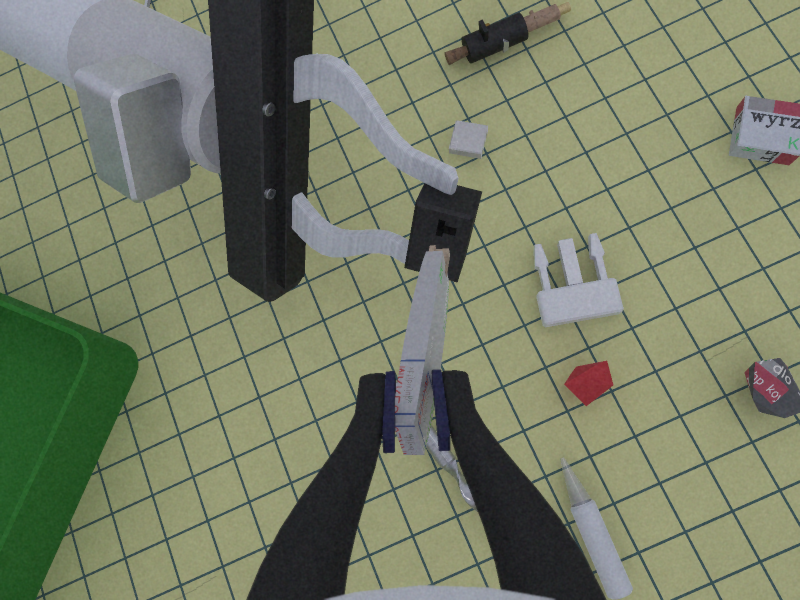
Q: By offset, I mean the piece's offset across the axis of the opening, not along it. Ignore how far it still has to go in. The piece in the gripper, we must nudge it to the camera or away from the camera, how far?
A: To the camera, 1.1 mm.
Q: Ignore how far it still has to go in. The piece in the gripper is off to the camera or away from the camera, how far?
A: Away from the camera, 1.1 mm.
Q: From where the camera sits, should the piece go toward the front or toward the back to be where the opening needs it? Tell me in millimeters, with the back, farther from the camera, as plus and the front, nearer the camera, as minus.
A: -1.1 mm
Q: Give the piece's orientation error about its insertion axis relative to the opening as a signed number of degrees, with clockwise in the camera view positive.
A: -19°
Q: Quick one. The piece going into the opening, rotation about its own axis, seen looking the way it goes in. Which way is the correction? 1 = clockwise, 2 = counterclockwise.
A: 1
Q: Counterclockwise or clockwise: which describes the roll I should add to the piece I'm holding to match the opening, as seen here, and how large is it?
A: Clockwise, 19°.
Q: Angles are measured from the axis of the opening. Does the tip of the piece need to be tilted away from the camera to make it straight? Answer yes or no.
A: yes
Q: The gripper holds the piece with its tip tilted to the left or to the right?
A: The tip is tilted to the left.
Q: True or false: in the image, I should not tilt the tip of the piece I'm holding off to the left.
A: True
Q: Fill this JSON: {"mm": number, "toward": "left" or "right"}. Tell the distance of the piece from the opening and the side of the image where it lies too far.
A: {"mm": 0.6, "toward": "right"}
